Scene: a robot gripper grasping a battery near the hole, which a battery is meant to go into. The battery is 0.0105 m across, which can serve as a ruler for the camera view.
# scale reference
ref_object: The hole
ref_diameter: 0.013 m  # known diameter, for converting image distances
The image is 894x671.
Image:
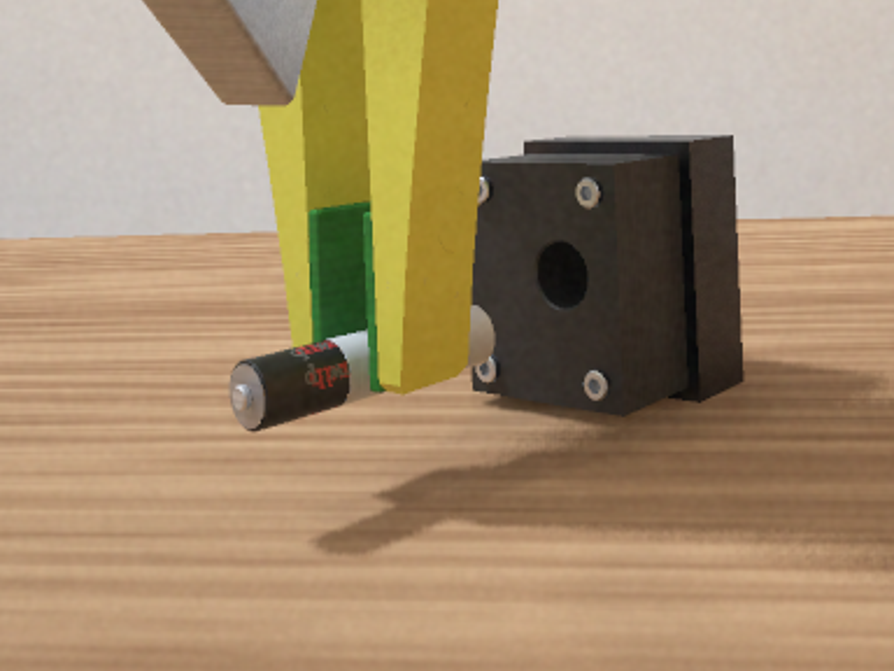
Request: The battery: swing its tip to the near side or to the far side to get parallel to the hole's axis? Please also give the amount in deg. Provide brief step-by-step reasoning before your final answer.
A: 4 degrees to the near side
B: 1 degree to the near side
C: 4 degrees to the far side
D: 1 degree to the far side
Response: If it were straight, the battery would be seen about 46° from end-on
It's seen about 50° from end-on
Its back end leans 50 - 46 = 4° to the far side, so its tip points to the near side
Final answer: C
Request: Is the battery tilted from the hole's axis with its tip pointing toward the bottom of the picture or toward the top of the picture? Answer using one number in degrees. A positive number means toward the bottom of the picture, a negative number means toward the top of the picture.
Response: +1
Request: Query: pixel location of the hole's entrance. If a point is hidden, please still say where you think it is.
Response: (560, 275)
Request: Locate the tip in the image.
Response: (476, 334)
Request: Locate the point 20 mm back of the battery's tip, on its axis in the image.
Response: (382, 359)
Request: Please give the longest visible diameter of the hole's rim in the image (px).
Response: 67 px
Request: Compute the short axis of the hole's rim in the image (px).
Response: 50 px
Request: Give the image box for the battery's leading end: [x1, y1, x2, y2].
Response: [457, 305, 495, 362]
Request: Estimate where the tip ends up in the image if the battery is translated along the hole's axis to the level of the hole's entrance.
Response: (563, 307)
